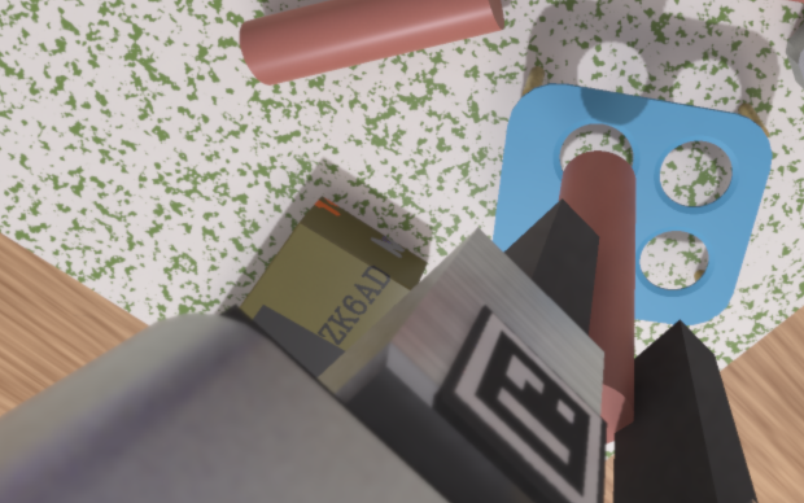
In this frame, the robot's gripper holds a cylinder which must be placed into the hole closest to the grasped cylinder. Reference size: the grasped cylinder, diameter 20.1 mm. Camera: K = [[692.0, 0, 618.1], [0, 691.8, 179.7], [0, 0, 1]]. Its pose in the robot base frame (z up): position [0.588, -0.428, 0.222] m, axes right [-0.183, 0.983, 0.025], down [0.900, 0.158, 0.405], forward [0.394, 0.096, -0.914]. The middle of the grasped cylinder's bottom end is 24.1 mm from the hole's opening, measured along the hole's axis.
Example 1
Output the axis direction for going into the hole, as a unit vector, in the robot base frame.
[0.00, 0.00, -1.00]
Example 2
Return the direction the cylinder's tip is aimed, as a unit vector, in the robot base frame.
[-0.20, 0.01, -0.98]
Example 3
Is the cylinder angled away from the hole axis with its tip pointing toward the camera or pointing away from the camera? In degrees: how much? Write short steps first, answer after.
Tip at (599, 181)
10 mm back along its center line: (597, 203)
If it were straight, that would be at (599, 197)
The difference has a component of 6.9 px away from the camera
At about 3.49 px/mm, that's 6.9 / 3.49 = 2.0 mm
Its back end leans asin(2.0 / 10) = 12° that way, so its tip points toward the camera
Answer: toward, 12 deg
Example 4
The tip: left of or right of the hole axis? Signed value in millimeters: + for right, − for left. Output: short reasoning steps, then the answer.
Tip at (599, 181), hole at (596, 159)
Gap along the axis ≈ 24.1 mm
Pushed straight in, it lands at (599, 149)
Its miss has a component of 2.5 px right
Scale that way ≈ 3.29 px/mm
Offset = 2.5 / 3.29 = 0.8 mm
Answer: 0.8
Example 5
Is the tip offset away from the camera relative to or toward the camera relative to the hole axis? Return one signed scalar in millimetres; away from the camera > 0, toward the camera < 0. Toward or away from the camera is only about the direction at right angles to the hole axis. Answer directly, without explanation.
-3.4
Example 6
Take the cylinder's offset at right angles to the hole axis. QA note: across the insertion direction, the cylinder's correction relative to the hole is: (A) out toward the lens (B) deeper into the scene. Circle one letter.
B
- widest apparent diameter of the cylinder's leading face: 74 px
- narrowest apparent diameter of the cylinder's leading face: 60 px
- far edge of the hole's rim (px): (596, 193)
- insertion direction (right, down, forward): [-0.02, -0.41, 0.91]
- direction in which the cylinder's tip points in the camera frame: [0.03, -0.58, 0.82]
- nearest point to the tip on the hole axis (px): (596, 193)
